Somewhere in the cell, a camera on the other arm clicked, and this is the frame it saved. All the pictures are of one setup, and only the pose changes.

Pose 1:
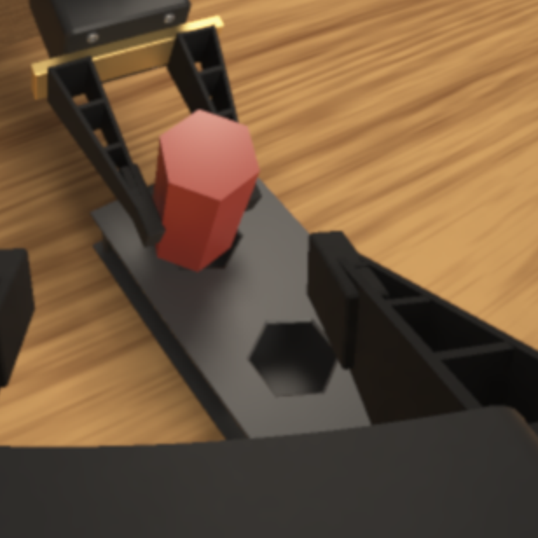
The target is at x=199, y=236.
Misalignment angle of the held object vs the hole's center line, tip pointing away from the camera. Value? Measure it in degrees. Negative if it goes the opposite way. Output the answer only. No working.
11
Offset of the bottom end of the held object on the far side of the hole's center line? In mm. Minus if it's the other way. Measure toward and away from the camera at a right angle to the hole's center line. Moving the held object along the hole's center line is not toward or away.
-3.3
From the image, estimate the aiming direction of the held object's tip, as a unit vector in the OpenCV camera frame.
[-0.03, 0.51, 0.86]
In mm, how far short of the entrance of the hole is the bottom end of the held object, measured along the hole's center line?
6.6 mm

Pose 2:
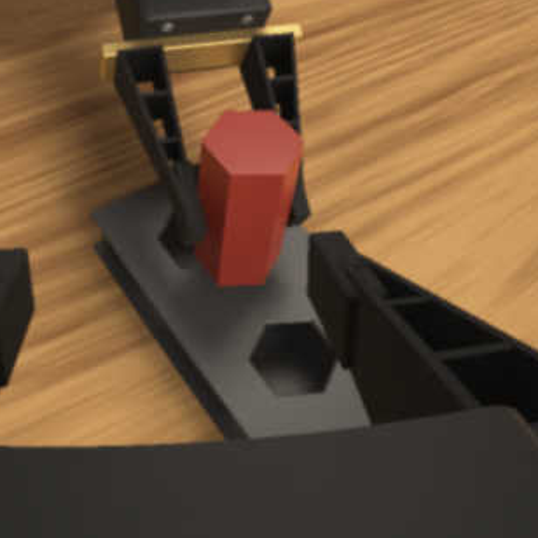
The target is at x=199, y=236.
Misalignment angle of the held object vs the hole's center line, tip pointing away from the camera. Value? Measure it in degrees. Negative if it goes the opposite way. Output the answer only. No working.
-2
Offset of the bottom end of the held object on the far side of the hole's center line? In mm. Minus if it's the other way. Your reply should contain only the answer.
-10.5
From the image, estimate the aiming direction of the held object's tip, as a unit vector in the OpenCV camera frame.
[0.02, 0.70, 0.72]
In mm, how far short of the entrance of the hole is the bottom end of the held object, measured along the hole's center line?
7.0 mm

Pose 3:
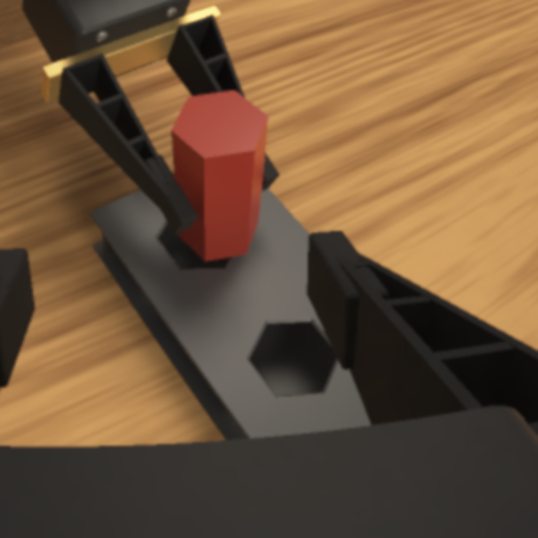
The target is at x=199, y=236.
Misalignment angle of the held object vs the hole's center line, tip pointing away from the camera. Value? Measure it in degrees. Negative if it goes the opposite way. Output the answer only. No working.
1
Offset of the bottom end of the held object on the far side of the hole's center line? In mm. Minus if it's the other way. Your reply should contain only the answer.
4.7
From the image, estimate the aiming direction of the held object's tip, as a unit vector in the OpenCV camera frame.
[0.08, 0.66, 0.74]
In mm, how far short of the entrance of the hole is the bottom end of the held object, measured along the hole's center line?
1.7 mm

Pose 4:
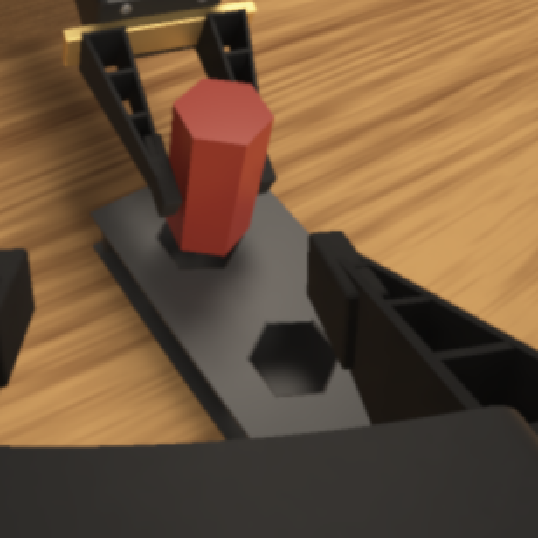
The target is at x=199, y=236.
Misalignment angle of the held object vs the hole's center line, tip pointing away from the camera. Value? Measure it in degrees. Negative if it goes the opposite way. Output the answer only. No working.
0
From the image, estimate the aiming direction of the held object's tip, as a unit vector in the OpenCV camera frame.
[-0.02, 0.67, 0.74]
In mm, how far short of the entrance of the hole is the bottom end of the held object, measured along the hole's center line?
10.3 mm

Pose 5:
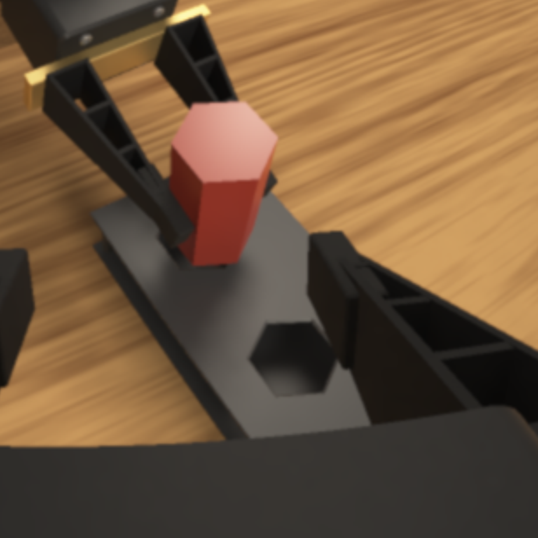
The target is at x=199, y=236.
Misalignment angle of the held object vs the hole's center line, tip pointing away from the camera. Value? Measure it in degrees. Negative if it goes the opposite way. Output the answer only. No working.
9
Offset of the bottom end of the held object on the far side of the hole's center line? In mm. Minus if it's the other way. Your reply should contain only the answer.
-5.1
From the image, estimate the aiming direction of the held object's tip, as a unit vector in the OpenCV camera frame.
[0.02, 0.55, 0.84]
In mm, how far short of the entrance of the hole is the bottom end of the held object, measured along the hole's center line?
12.8 mm

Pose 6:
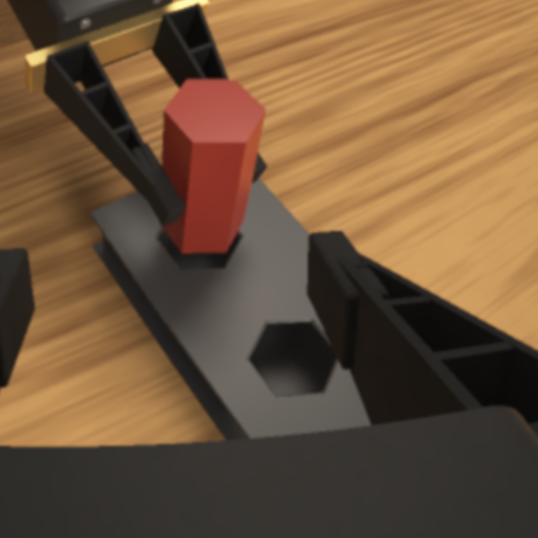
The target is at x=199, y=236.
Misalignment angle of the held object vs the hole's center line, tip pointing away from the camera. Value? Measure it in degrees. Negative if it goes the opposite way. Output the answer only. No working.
0
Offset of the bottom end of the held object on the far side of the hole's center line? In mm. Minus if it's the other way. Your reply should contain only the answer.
0.0
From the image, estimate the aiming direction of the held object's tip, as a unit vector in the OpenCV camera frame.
[-0.01, 0.67, 0.74]
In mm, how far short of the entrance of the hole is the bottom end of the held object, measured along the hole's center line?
10.7 mm

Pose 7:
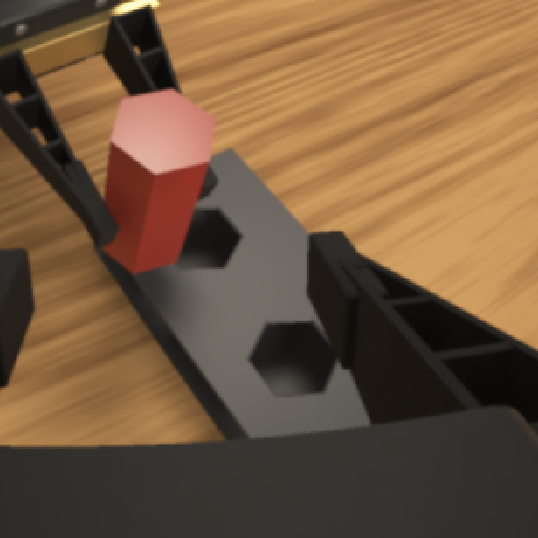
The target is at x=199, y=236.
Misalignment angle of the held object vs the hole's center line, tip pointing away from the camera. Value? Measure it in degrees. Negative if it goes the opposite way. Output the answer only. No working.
4
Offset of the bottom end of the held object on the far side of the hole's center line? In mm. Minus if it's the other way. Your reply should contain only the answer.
-16.2
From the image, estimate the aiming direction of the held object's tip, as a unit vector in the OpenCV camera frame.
[-0.11, 0.60, 0.79]
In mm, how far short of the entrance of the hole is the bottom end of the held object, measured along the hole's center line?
21.0 mm

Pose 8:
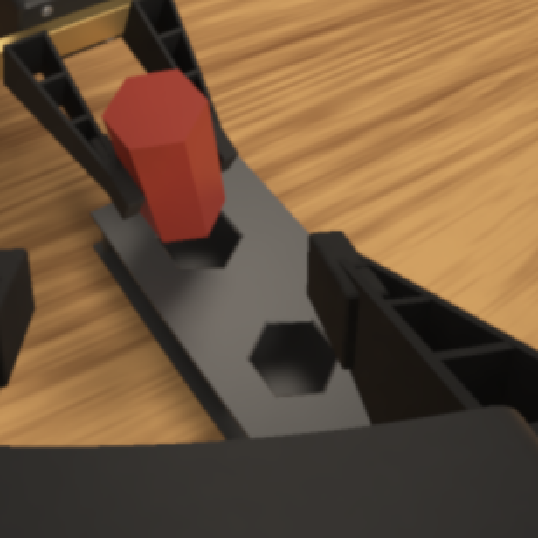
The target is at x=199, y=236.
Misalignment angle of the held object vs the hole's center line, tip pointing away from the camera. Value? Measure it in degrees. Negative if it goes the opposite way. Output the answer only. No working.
9
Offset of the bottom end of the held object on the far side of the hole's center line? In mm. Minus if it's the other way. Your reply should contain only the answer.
0.4
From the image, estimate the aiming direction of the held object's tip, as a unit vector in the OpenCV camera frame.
[0.20, 0.56, 0.81]
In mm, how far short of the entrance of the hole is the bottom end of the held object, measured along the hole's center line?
19.7 mm
